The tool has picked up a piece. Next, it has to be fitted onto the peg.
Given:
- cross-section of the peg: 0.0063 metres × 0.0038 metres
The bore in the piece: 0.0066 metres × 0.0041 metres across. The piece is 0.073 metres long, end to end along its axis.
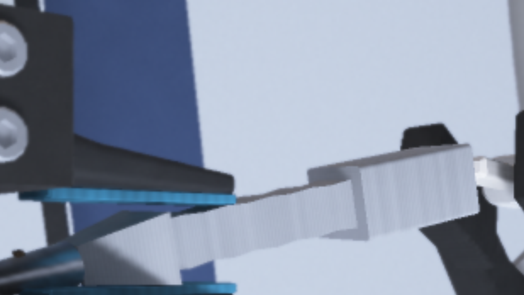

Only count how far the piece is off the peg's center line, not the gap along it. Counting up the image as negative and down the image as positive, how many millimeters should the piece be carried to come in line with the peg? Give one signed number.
-3 mm

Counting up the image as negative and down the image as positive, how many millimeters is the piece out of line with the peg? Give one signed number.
+3 mm

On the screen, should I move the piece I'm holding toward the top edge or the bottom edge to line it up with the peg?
top

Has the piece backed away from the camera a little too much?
No

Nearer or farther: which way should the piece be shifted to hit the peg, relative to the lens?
Farther

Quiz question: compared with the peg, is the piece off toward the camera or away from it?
Toward it

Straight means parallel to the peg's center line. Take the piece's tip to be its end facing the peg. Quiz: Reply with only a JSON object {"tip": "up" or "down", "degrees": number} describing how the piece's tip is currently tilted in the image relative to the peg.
{"tip": "up", "degrees": 19}

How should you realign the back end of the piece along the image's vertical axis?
Tilt it up

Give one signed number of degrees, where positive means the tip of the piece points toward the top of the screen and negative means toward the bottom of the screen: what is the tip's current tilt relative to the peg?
19

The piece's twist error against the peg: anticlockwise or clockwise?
The twist error is clockwise.

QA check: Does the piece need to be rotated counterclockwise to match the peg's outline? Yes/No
Yes

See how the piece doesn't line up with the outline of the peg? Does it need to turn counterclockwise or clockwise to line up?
counterclockwise

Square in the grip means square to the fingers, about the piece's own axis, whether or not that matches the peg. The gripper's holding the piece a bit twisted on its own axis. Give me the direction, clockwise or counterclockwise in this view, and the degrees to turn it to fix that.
Counterclockwise, 3°

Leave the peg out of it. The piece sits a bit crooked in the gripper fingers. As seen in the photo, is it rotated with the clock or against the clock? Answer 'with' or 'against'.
with

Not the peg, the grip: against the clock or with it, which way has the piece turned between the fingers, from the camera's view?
with

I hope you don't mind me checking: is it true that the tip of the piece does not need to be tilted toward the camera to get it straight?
Yes

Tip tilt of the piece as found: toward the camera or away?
As found, the tip is tilted 25° toward the camera.

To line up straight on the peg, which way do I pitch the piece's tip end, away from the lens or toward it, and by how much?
Away from the lens, 25°
